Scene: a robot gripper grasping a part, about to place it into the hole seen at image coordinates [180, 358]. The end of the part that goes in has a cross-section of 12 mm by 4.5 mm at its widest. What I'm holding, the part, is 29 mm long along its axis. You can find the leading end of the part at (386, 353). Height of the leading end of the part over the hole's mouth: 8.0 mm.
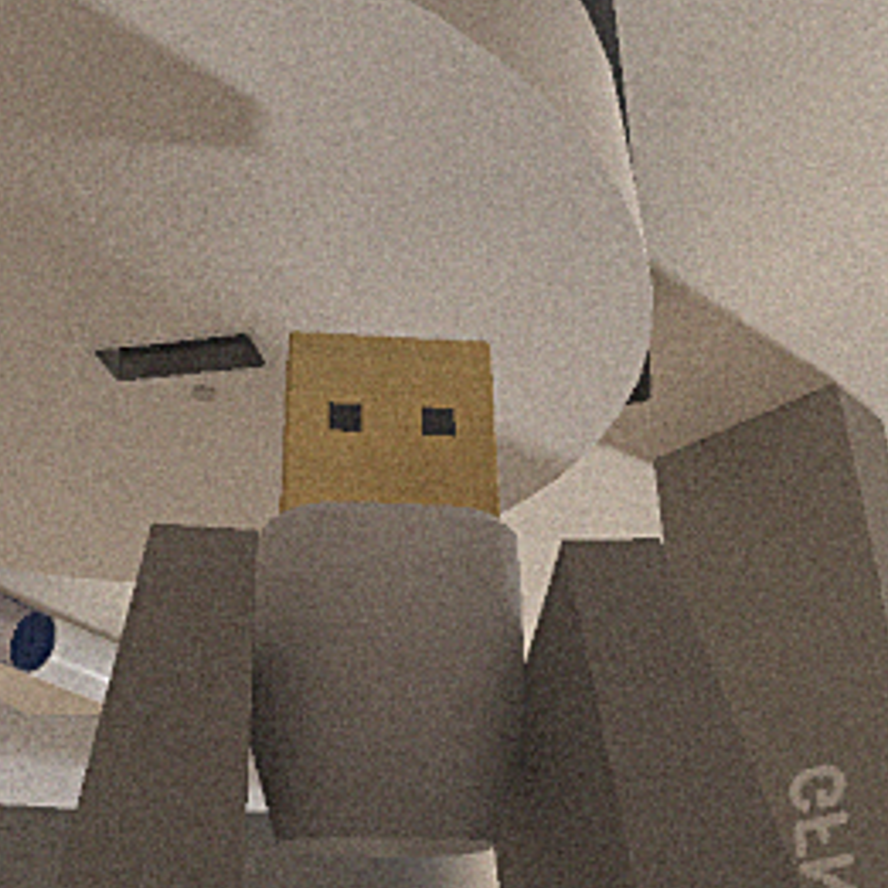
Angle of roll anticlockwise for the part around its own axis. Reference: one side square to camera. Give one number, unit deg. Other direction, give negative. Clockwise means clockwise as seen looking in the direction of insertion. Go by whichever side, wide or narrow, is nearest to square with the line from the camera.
-7
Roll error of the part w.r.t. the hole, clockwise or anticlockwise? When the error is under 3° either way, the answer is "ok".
clockwise
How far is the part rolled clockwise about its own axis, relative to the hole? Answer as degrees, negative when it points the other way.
19
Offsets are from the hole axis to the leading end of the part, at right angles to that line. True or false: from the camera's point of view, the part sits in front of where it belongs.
True
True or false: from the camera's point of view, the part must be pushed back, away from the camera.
True
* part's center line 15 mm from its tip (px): (387, 587)
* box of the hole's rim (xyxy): [92, 332, 267, 381]
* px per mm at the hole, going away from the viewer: 6.8
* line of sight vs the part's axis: 59°
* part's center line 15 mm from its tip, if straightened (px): (389, 587)
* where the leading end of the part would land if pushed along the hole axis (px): (385, 247)
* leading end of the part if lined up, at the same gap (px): (170, 453)
